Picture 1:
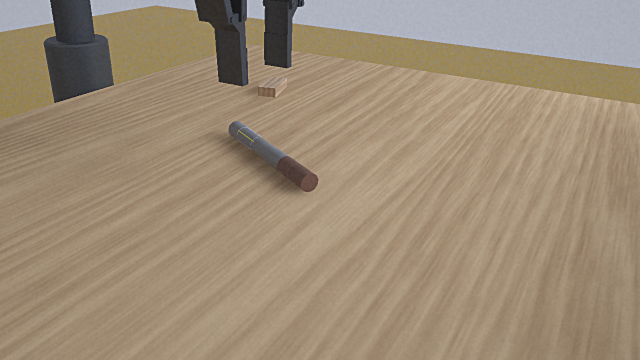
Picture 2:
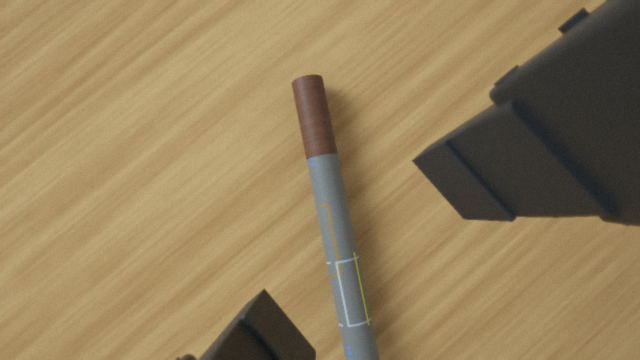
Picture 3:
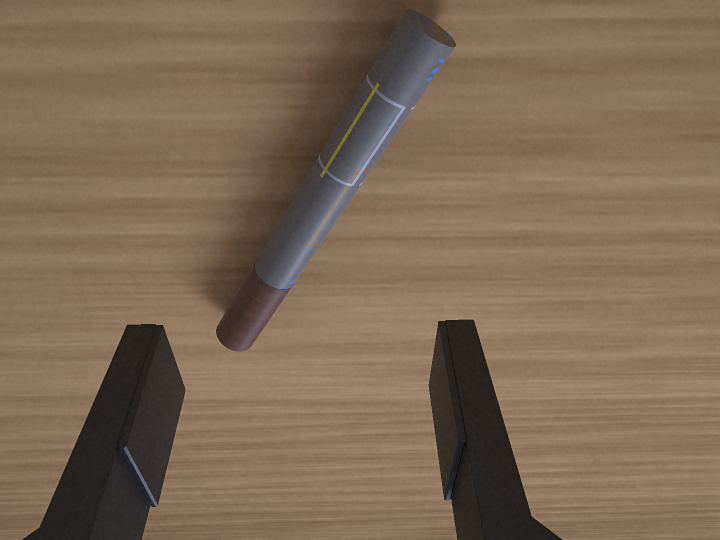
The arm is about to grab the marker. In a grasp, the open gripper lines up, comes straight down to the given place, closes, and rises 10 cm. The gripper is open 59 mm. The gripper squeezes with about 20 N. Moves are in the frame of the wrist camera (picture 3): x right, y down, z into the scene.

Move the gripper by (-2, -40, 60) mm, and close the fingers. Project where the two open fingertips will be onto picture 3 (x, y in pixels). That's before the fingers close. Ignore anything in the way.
(229, 210) and (404, 208)

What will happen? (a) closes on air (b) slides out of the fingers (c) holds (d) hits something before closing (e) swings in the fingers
c

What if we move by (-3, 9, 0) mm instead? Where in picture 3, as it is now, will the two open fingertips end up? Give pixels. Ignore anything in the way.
(164, 400) and (421, 395)

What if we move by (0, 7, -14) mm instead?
(152, 403) and (442, 398)

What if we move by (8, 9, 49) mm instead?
(253, 362) and (439, 359)

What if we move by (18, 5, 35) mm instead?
(277, 355) and (478, 352)

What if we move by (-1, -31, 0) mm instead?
(172, 223) and (429, 220)

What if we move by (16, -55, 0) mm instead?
(243, 118) and (500, 117)

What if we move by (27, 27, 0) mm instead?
(292, 474) and (548, 469)
